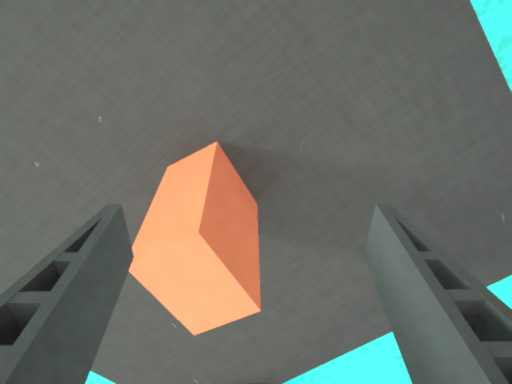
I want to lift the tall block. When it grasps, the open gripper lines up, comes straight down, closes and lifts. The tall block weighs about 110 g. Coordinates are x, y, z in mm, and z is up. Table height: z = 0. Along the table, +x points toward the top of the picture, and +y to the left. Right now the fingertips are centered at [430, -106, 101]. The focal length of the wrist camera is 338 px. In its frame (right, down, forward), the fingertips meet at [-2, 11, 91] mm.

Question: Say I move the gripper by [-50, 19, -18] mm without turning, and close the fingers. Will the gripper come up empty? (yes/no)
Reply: yes

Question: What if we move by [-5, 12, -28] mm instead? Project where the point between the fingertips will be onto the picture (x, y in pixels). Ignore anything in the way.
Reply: [215, 192]

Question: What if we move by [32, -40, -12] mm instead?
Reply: [409, 99]
